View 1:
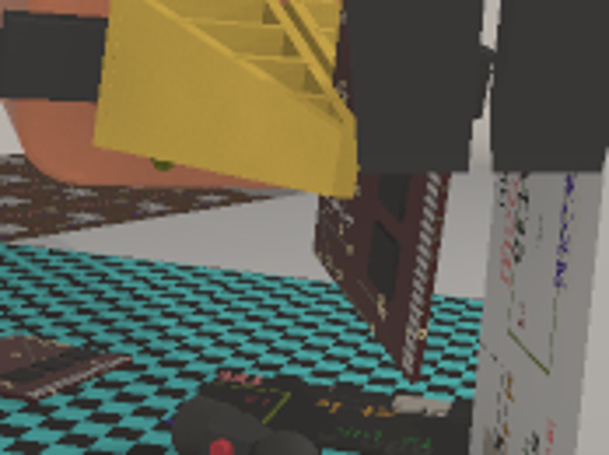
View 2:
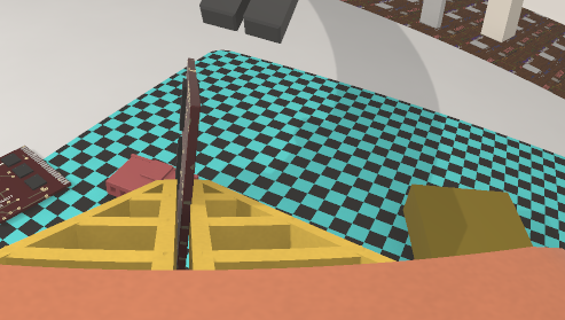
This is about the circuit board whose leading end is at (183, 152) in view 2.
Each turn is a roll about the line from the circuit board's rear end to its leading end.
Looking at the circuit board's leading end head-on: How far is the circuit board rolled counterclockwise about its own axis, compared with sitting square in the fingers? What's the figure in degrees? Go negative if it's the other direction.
4.5
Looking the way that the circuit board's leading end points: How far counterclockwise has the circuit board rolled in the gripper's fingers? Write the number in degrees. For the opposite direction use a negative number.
-4.5
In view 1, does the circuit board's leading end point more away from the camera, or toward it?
Toward
